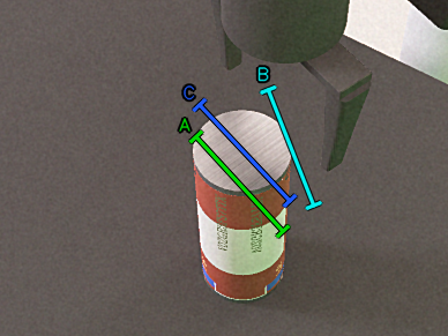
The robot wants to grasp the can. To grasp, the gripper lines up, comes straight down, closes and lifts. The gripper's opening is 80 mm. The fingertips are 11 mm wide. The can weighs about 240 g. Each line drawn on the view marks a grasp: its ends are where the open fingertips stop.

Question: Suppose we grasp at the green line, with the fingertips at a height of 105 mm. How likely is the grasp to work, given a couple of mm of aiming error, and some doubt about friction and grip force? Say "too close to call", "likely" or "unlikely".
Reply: likely
